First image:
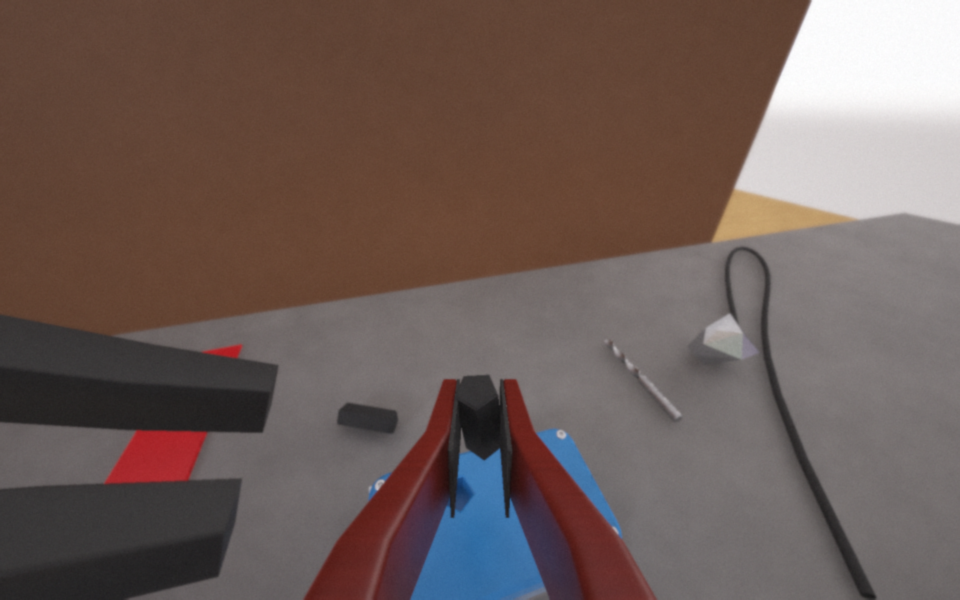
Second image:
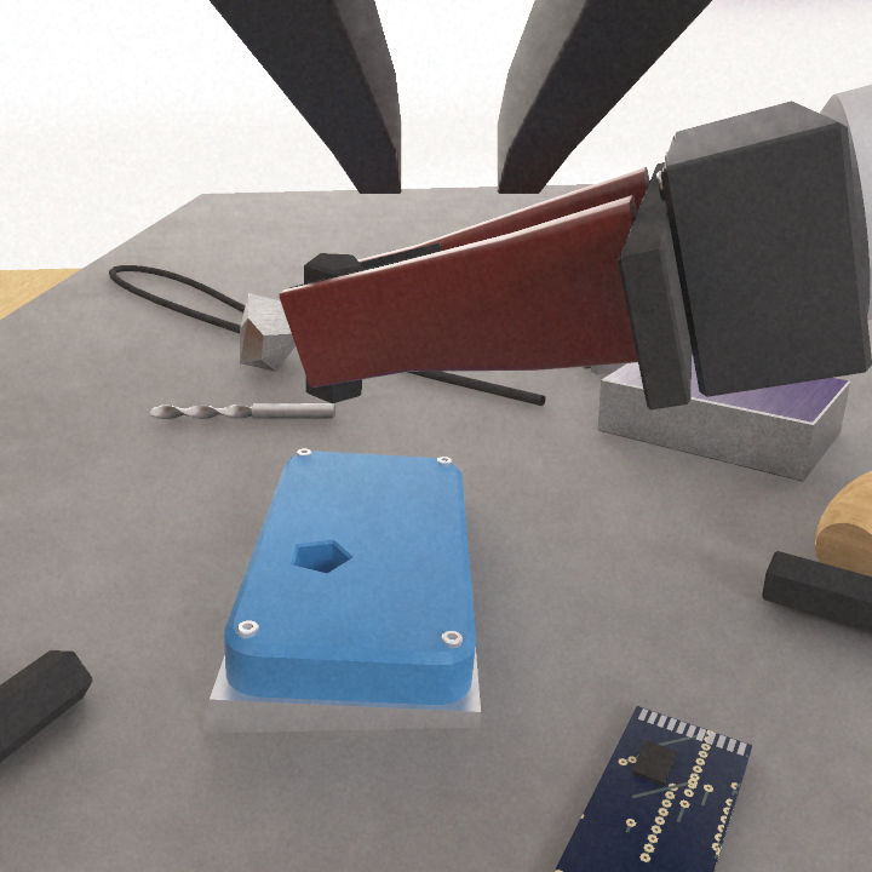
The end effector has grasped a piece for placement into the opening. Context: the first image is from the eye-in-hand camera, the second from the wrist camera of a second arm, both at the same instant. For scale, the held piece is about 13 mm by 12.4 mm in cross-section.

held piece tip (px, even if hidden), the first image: [484, 442]
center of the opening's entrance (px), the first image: [456, 492]
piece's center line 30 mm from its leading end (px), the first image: [476, 392]
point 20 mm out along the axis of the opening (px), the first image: [455, 470]
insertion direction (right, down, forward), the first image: [-0.03, 0.79, 0.61]
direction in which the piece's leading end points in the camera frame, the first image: [0.08, 0.77, 0.63]
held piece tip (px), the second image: [334, 391]
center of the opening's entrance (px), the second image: [320, 555]
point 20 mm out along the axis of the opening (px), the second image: [321, 482]
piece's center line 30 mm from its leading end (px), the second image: [334, 269]
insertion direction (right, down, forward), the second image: [-0.07, 0.91, 0.40]
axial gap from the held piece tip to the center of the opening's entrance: 38.8 mm
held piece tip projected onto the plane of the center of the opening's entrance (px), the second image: [331, 534]
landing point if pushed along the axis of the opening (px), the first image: [481, 489]
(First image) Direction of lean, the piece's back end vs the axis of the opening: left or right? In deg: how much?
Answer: left, 6°
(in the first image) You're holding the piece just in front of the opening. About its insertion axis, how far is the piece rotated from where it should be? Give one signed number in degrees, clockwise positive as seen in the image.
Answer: +16°
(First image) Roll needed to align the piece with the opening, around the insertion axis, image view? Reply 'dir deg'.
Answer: ccw 16
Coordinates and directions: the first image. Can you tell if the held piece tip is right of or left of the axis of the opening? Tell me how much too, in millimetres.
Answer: right, 10.4 mm
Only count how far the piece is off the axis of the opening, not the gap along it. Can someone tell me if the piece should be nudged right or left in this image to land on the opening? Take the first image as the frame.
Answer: It should be nudged left.
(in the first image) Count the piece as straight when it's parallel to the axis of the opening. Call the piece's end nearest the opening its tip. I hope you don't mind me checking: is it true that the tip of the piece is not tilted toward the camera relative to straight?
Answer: Yes
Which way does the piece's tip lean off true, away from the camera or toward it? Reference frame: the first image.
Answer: Away
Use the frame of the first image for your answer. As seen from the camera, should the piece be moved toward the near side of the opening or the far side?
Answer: near
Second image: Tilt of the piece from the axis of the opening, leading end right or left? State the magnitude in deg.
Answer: right, 1°
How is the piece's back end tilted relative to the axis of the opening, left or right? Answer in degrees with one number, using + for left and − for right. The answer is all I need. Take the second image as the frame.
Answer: 1
